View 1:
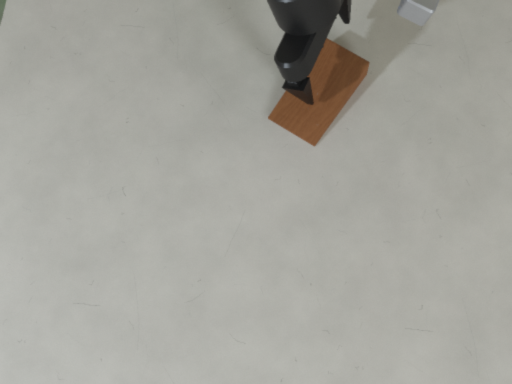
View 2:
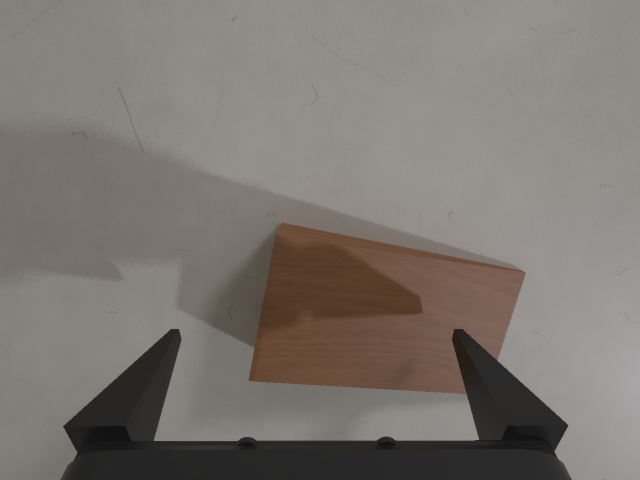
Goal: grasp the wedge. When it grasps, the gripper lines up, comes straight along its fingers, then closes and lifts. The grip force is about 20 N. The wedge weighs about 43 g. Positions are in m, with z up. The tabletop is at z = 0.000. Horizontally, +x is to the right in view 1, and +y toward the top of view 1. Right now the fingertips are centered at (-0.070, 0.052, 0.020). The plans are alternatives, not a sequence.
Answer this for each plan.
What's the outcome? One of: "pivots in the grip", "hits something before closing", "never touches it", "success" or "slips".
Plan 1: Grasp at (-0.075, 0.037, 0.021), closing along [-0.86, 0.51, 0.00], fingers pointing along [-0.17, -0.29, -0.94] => never touches it
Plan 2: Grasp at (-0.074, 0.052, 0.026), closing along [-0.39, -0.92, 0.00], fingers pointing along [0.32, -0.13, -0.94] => never touches it
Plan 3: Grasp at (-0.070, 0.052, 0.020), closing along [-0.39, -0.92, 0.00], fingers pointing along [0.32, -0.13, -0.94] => slips
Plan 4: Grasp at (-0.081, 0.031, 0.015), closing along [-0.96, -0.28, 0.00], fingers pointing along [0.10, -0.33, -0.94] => hits something before closing
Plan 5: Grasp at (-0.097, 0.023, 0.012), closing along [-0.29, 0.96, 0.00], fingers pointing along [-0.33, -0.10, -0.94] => slips
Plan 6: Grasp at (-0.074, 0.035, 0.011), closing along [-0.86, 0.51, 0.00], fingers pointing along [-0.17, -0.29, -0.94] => success
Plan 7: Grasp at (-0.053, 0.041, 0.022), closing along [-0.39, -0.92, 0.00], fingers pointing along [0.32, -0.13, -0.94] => slips
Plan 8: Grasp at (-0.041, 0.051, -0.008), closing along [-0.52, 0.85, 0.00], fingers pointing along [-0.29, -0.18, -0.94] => hits something before closing
